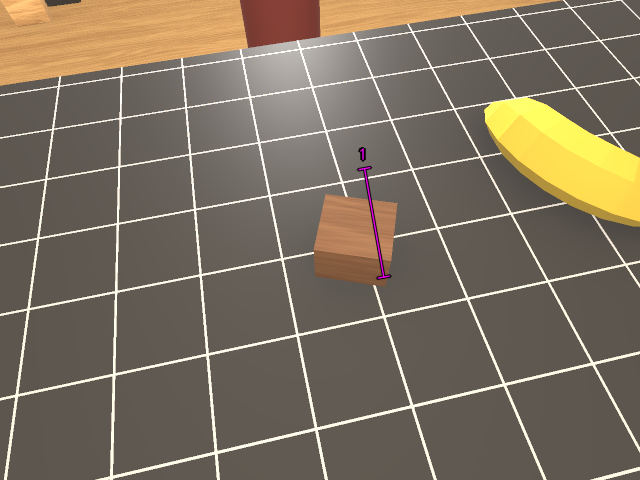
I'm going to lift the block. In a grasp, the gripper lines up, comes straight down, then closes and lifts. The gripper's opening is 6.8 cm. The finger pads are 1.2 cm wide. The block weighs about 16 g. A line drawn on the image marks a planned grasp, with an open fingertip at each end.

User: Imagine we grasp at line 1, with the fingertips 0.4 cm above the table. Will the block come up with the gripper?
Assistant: No
